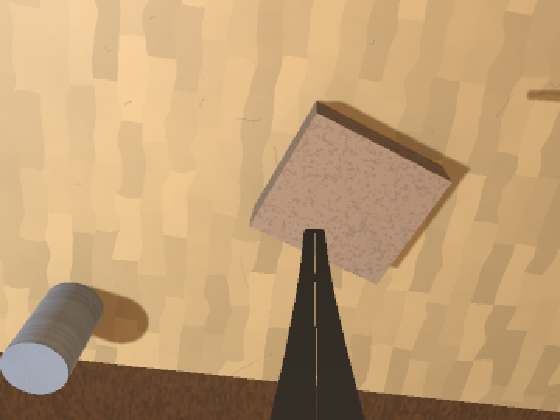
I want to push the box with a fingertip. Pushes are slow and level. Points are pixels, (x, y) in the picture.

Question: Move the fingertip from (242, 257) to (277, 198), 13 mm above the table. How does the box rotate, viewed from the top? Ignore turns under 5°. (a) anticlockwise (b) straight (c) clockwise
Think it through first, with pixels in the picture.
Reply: In the picture, it goes mostly up.
The center of mass is at (347, 195).
The push's line passes left of the center of mass.
Pushing up, left of the center of mass, turns it clockwise.
Answer: c
